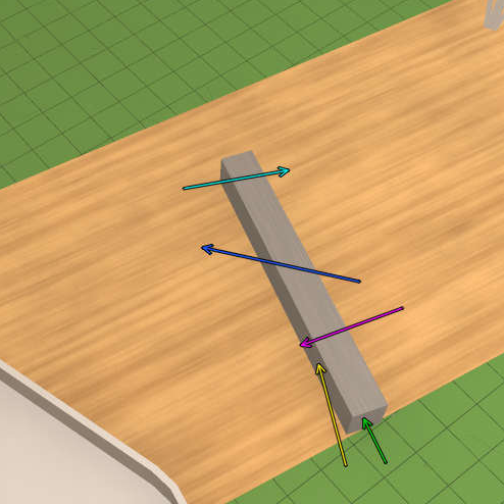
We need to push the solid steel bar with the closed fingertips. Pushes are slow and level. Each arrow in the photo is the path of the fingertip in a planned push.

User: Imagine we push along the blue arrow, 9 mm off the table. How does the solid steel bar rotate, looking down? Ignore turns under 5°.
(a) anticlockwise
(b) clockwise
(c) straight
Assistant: a
